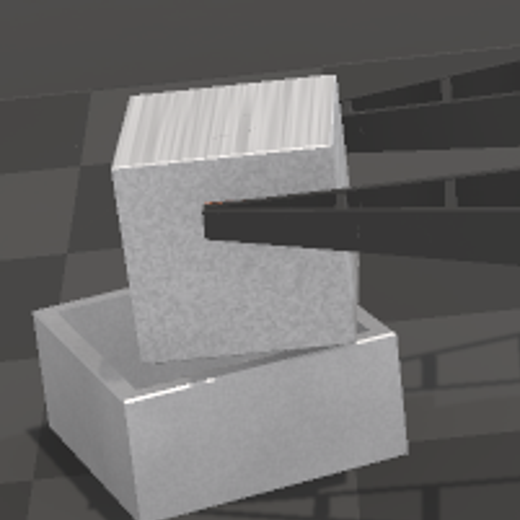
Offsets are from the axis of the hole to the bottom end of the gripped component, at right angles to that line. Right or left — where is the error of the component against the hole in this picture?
Right

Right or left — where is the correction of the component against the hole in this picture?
Left

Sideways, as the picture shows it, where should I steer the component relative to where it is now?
Further left

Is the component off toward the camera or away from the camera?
toward the camera

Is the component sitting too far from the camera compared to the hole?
No

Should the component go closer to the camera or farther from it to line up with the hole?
Farther

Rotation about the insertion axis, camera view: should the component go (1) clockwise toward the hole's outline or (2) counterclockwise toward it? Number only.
2

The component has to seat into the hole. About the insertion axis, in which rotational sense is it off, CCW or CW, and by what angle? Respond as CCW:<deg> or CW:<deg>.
CW:24.5
